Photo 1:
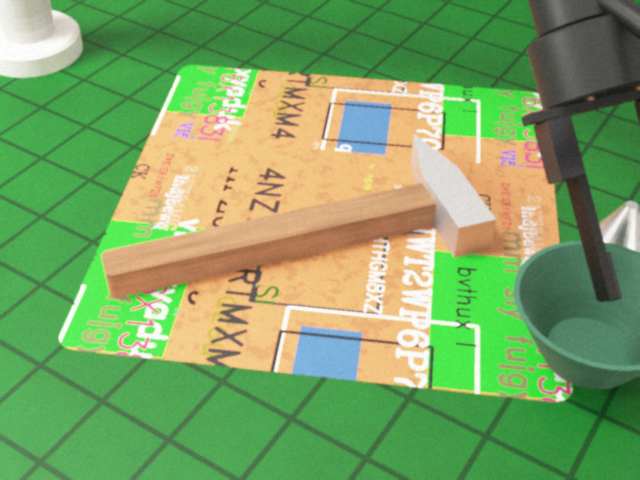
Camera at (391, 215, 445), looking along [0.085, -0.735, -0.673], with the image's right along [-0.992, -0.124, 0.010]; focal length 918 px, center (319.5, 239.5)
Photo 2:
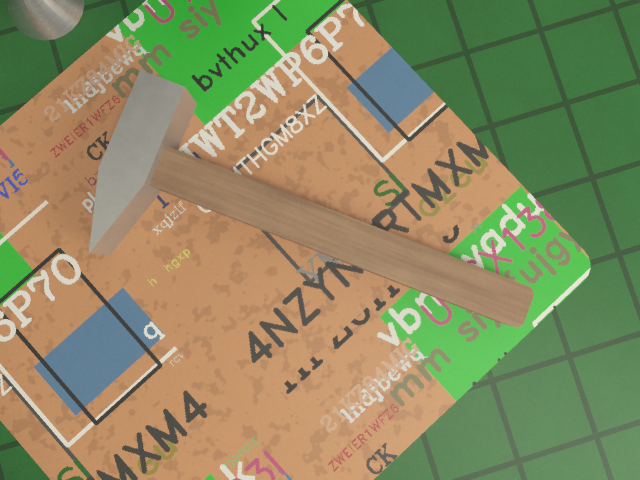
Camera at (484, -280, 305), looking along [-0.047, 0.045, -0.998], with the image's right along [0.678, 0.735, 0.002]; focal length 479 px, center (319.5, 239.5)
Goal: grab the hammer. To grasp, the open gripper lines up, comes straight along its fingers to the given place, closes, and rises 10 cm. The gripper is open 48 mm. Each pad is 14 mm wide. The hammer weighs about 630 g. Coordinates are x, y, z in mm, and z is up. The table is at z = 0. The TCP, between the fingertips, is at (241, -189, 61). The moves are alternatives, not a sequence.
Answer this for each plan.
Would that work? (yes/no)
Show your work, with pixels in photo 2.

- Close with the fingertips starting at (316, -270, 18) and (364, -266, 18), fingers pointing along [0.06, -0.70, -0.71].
Open fingertips: (145, 57) and (202, 109)
Their height above the table: 18 mm
Way in: clear.
The fingers overlap it by 9 mm from their tips.
They meet a corner or a slope.
That's too steep for friction to hold.
Answer: no

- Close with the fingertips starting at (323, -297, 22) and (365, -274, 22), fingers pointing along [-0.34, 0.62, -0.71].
Open fingertips: (117, 92) and (192, 118)
Their height above the table: 22 mm
Way in: clear.
The fingers overlap it by 16 mm from their tips.
Width at the pads: 28 mm
Once gripped, the pads press on it head-on.
Weight: about 630 g
Center of mass: (166, 163)
The pads can hold that.
Answer: yes
